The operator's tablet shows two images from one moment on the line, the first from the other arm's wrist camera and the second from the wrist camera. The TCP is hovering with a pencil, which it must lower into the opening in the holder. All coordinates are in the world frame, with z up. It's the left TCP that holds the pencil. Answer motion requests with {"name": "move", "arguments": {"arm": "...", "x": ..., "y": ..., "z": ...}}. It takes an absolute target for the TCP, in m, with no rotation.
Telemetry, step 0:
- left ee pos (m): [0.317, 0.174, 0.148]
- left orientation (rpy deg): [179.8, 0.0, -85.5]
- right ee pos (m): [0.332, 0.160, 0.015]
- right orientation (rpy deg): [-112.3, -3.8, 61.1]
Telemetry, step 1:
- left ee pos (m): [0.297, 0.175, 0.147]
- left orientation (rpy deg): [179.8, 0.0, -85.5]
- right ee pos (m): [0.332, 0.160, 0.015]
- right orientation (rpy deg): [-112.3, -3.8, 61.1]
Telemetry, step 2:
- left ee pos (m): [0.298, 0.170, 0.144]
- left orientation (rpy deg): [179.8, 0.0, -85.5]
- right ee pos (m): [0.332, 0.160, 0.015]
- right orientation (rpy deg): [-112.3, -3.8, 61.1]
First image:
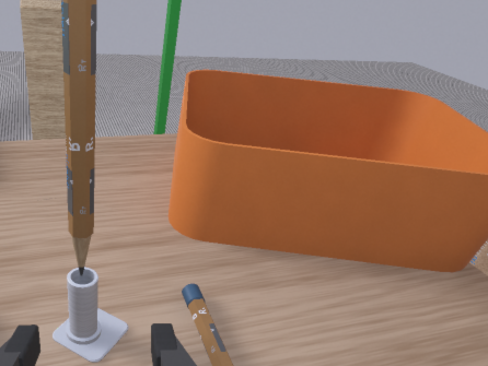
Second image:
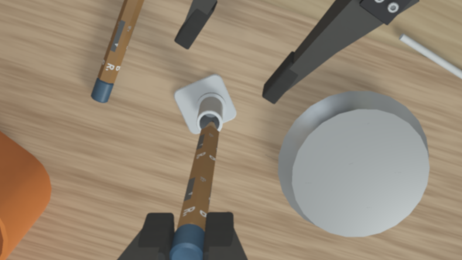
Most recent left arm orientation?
[179.8, 0.0, -85.5]
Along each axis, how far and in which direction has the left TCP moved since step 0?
[-0.019, -0.004, -0.004]
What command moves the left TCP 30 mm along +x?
{"name": "move", "arguments": {"arm": "left", "x": 0.328, "y": 0.170, "z": 0.144}}
